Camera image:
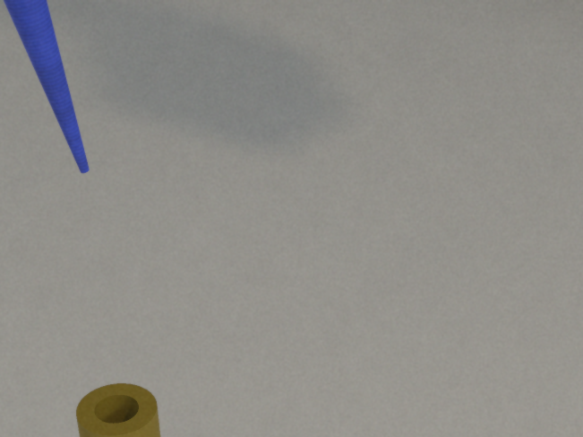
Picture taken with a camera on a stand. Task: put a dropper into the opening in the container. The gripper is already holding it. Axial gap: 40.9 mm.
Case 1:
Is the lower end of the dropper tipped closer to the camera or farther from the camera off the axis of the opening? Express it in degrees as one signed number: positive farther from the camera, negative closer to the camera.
0.6
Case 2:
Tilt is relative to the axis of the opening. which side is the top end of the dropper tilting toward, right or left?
left
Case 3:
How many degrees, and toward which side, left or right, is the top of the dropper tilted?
10.1 degrees, left
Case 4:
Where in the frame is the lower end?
(84, 170)
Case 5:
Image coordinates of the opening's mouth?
(116, 408)
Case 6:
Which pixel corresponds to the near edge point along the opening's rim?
(118, 422)
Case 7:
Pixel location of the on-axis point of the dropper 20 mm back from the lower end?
(37, 35)
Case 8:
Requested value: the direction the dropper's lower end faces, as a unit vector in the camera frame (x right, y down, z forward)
[0.21, 0.76, 0.61]
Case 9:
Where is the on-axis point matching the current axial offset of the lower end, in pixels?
(84, 171)
